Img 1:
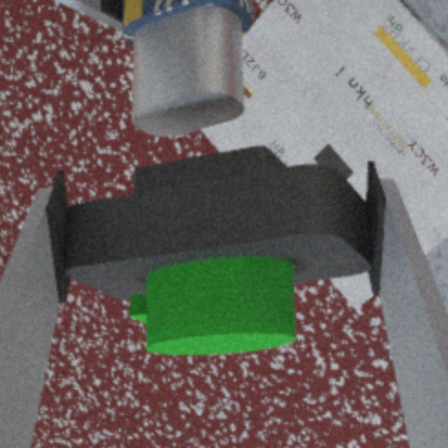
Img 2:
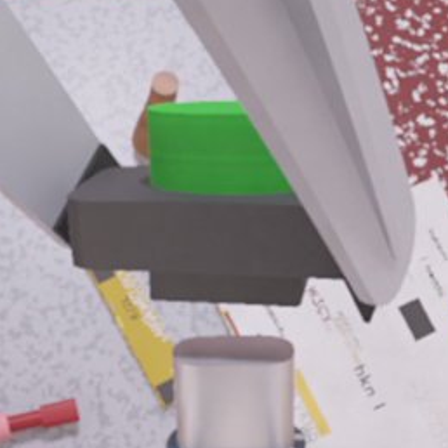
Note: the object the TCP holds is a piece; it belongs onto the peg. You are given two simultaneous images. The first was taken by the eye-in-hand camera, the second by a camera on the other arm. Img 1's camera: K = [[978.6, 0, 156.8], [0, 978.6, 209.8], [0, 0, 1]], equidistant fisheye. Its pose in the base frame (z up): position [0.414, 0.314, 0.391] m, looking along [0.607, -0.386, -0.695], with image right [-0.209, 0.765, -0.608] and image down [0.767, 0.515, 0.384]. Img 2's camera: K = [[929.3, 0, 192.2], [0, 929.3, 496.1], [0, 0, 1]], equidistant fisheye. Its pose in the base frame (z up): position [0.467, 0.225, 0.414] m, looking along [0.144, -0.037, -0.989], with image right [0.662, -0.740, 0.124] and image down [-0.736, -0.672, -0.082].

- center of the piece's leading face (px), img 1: [216, 171]
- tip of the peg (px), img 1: [187, 115]
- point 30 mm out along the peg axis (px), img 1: [188, 255]
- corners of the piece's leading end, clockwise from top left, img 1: [131, 168], [265, 143], [298, 175], [173, 196]
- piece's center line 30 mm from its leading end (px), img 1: [219, 313]
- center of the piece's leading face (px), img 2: [231, 288]
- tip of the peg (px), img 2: [233, 350]
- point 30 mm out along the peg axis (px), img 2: [228, 200]
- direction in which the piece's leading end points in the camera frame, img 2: [0.03, 0.85, 0.52]
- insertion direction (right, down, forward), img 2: [0.05, 0.83, 0.56]
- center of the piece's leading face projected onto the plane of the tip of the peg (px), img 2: [233, 328]
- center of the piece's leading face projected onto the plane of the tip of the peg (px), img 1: [215, 133]
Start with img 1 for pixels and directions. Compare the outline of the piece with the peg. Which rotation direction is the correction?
Counterclockwise
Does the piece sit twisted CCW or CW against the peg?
It sits twisted 8° CW.
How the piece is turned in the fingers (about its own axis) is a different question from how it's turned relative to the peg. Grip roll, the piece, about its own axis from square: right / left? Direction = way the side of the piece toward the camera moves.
left
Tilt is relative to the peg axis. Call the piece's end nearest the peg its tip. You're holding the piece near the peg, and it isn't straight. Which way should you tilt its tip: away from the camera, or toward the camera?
away
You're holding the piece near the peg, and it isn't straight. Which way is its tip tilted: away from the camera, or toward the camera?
toward
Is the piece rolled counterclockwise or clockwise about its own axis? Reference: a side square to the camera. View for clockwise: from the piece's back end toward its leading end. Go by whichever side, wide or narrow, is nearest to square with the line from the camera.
counterclockwise
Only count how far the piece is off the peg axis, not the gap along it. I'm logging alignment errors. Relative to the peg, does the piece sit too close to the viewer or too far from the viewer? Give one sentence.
It sits too far from the viewer.
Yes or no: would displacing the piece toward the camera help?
Yes
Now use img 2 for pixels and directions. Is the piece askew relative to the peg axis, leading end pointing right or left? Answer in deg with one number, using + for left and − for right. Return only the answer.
1
